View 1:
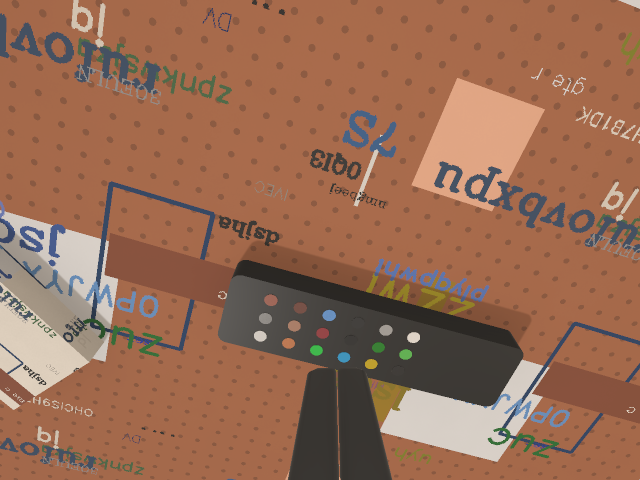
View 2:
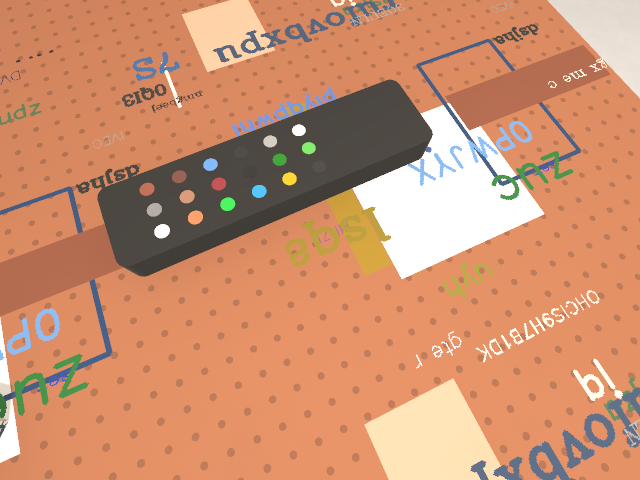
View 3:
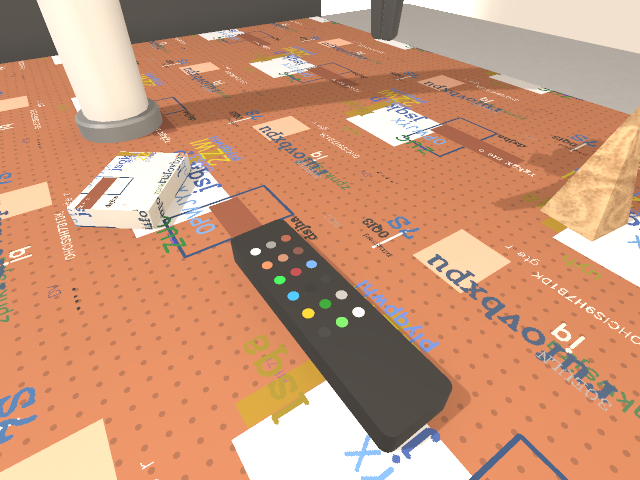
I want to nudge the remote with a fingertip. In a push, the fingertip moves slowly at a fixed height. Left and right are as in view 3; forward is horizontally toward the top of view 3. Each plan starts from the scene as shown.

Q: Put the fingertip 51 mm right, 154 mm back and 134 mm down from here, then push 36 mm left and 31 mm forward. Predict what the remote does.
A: It slides along with almost no turn.

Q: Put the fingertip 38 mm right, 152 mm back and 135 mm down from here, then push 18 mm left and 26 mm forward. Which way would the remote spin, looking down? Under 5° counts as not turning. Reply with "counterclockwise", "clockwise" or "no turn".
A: no turn

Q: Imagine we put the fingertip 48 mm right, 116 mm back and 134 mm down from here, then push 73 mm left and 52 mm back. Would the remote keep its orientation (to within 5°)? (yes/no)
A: no

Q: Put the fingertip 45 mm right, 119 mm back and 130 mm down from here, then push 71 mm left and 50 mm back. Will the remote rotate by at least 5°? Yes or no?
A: Yes
